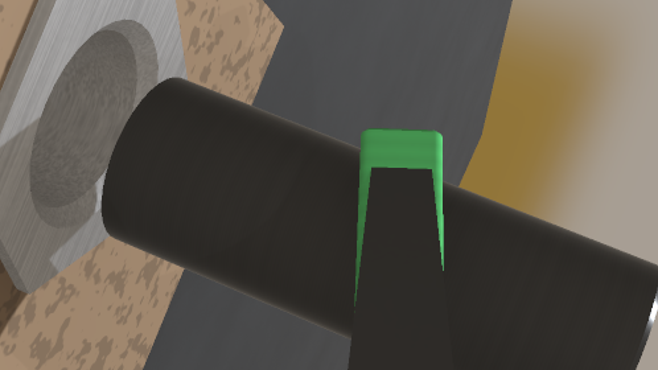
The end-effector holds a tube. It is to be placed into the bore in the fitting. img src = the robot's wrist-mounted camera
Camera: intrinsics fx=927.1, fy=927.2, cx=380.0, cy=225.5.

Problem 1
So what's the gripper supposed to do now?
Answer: Shift the tube 1.4 mm up in the image and 2.6 mm toward the camera. Then push it straight in.
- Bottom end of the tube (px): (151, 159)
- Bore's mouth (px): (99, 126)
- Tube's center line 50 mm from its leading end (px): (524, 312)
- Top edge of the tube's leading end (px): (184, 79)
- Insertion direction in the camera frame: [-0.92, -0.37, 0.15]
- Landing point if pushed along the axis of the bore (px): (104, 140)
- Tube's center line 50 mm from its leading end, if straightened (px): (524, 312)
